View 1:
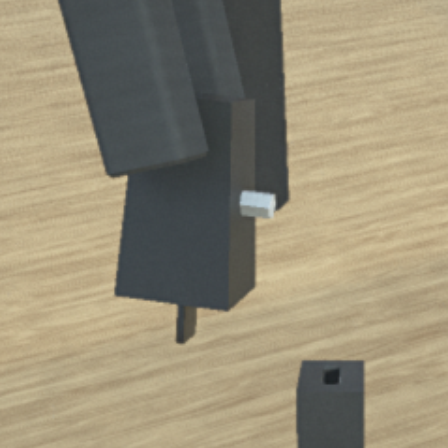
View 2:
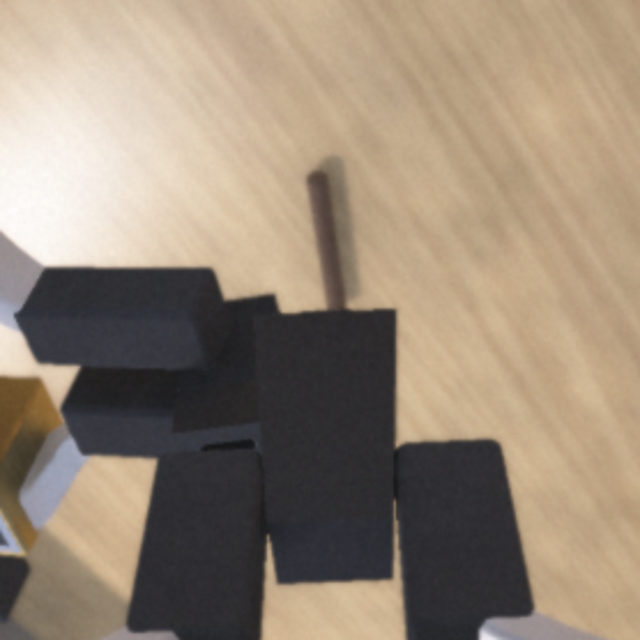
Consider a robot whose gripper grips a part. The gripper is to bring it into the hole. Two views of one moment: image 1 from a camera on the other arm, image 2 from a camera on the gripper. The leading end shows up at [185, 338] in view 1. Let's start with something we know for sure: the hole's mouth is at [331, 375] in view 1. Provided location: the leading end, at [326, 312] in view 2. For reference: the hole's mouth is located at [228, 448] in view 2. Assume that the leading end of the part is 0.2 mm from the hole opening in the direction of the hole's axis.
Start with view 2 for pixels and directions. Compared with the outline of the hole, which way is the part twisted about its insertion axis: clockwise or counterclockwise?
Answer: It's twisted clockwise.
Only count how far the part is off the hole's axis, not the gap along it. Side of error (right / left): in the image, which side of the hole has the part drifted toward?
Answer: Right
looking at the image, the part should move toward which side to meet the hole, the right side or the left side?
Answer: the left side
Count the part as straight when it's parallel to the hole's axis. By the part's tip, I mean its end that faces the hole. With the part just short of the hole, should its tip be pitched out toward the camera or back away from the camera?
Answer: Back away from the camera
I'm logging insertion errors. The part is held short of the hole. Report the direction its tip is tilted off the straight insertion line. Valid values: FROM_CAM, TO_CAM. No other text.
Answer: TO_CAM
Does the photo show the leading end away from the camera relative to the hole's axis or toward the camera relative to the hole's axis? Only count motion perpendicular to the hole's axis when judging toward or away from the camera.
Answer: toward
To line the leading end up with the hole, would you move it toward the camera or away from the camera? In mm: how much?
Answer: away, 22.5 mm
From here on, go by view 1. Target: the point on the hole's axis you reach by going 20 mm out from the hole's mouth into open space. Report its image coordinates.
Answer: [330, 200]
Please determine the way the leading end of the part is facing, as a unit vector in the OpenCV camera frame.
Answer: [-0.11, 0.94, 0.33]
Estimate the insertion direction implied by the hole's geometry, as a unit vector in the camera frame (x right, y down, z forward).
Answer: [0.00, 0.95, 0.32]
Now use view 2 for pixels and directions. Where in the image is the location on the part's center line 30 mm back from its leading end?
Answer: [332, 547]
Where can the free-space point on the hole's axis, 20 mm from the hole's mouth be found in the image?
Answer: [220, 581]
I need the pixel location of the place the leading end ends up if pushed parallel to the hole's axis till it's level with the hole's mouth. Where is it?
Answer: [326, 311]
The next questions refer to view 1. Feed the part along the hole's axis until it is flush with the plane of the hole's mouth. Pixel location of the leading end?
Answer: [185, 340]
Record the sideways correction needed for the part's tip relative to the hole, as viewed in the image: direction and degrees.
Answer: Right, 6°
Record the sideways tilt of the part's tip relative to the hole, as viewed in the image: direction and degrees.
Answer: Left, 6°
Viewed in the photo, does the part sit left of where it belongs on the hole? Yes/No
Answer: Yes
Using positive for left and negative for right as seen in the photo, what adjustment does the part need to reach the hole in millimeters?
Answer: -17.6 mm
